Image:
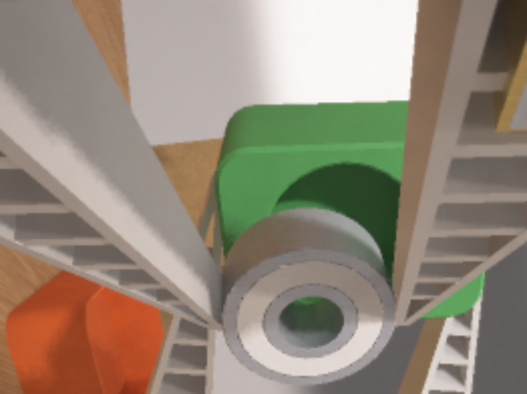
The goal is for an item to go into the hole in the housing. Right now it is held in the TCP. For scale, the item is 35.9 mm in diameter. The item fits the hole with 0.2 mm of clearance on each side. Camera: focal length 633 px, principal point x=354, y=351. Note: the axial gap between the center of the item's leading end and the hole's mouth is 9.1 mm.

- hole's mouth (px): x=344, y=242
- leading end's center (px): x=304, y=280
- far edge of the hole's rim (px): x=351, y=308
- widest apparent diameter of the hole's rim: 156 px
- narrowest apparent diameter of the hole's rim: 142 px
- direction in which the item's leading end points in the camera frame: [-0.14, -0.66, 0.74]
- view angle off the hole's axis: 26°
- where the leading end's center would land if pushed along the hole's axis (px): x=303, y=261
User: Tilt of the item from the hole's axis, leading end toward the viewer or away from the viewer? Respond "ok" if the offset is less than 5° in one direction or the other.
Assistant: toward
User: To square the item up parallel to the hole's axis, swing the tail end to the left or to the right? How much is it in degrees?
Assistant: 2° left
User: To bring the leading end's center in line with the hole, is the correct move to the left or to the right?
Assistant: right
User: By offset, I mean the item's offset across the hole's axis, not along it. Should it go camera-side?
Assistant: Yes.
